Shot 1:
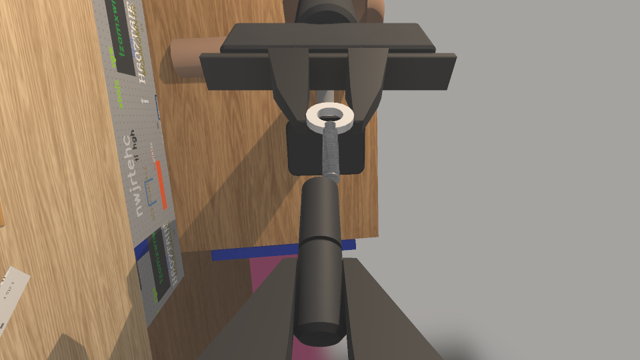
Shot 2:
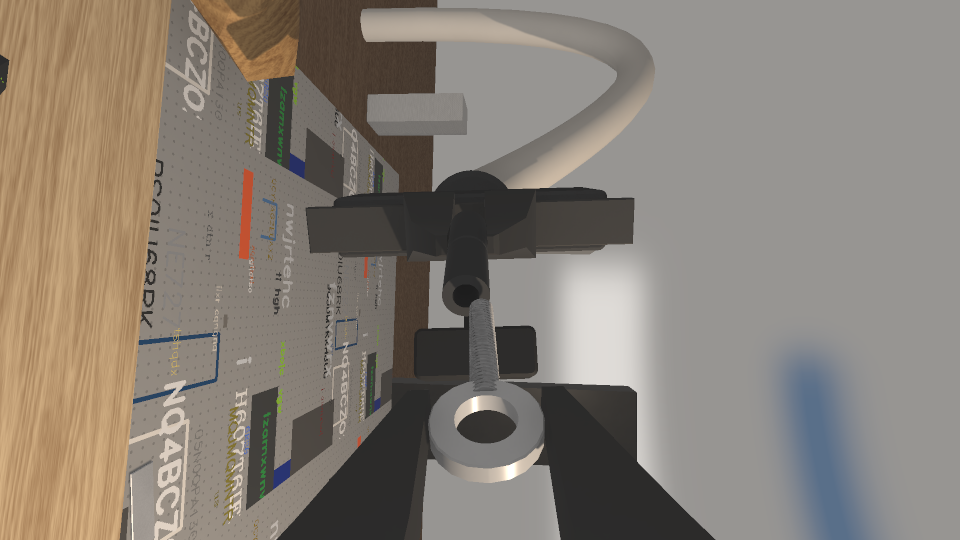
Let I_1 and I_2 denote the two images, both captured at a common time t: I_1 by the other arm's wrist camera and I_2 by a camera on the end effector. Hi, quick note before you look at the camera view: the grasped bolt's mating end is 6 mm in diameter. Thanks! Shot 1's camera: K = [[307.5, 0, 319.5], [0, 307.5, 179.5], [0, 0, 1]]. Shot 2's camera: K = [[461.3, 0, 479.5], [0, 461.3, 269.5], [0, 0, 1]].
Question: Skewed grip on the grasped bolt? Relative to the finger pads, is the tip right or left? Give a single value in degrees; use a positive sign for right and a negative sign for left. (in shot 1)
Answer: -1

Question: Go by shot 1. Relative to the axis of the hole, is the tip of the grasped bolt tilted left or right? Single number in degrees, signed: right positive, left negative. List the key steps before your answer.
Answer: Tip at x=331, y=179
30 mm back along its center line: x=330, y=128
If it were straight, that would be at x=329, y=128
The difference has a component of 1.0 px right
At about 2.49 px/mm, that's 1.0 / 2.49 = 0.4 mm
Its back end leans asin(0.4 / 30) = 1° that way, so its tip points left
Final answer: -1

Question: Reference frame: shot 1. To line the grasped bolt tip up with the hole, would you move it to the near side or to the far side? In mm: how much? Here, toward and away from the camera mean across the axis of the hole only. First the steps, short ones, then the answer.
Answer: Shot 1: tip at x=331, y=179, hole at x=320, y=189
Shot 2: tip at x=481, y=308, hole at x=466, y=296
Let g be the gap along the axis, d the offset away from shot 1's camera, and s the offset to the right in shot 1
s ≈ 3.7 mm
In shot 1 it looks 3.4 mm out along the axis: 0.71 g - 0.7 d + 0.02 s = 3.4
In shot 2 it looks 2.9 mm out along the axis: 0.51 g - 0.86 d - 0.04 s = 2.9
Solving: g = 2.9 mm, d = -1.8 mm
Final answer: far side, 1.8 mm

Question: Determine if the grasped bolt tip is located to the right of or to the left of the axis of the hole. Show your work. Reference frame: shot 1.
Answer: Tip at x=331, y=179, hole at x=320, y=189
Gap along the axis ≈ 2.8 mm
Pushed straight in, it lands at x=331, y=185
Its miss has a component of 11.4 px right
Scale that way ≈ 3.06 px/mm
Offset = 11.4 / 3.06 = 3.7 mm
Final answer: right
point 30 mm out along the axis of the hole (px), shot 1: x=320, y=136
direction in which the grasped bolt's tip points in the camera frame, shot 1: [-0.01, 0.69, -0.72]
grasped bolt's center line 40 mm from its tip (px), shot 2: x=486, y=435
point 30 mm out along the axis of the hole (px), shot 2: x=463, y=376
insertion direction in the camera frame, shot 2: [-0.01, -0.46, 0.89]
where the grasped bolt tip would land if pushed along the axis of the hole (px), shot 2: x=480, y=302

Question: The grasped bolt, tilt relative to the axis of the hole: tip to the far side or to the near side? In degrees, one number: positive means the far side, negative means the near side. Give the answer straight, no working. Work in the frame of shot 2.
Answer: 0

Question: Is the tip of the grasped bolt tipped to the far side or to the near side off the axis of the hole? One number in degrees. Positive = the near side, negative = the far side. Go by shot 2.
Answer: 0

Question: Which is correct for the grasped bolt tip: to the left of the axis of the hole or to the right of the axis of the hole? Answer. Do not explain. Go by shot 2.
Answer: right
